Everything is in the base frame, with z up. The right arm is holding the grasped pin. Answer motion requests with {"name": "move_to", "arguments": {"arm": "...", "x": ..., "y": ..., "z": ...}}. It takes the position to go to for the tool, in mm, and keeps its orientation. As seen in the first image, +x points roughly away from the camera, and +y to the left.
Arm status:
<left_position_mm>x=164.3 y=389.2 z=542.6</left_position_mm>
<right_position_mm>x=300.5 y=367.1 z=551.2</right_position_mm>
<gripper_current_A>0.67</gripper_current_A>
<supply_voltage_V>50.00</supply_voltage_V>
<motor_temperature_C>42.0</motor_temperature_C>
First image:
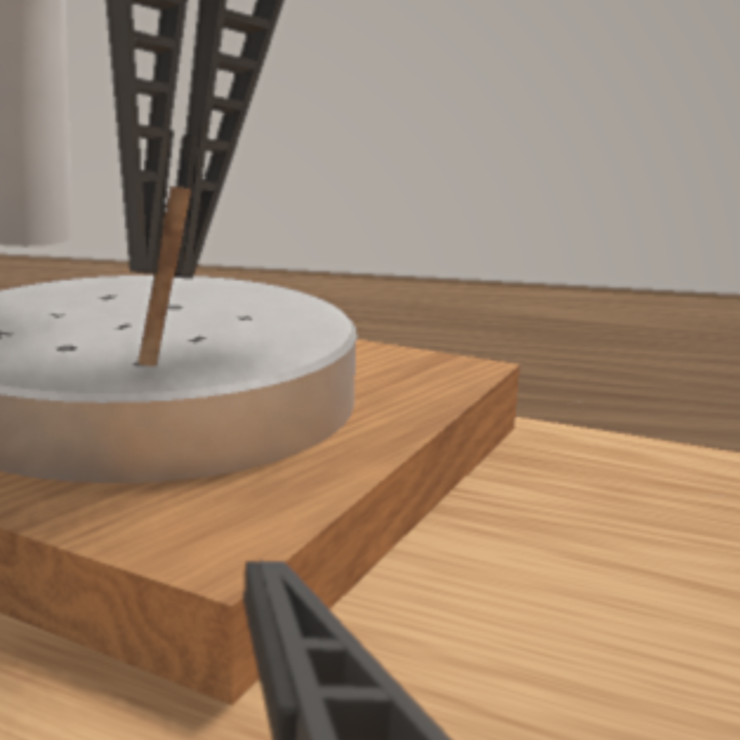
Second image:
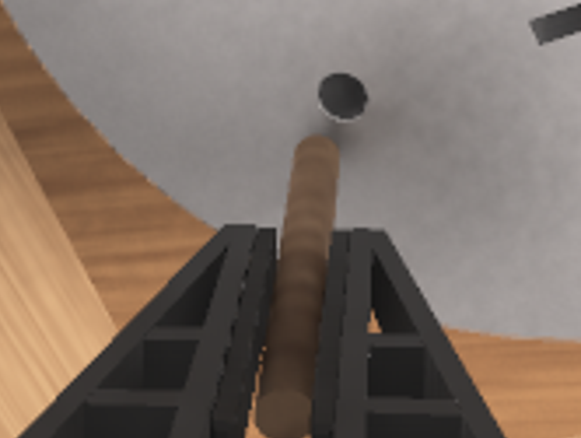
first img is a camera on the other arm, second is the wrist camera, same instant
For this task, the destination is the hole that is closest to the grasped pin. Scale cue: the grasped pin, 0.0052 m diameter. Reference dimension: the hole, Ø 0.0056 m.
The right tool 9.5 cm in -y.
{"name": "move_to", "arguments": {"arm": "right", "x": 300.5, "y": 272.1, "z": 551.2}}
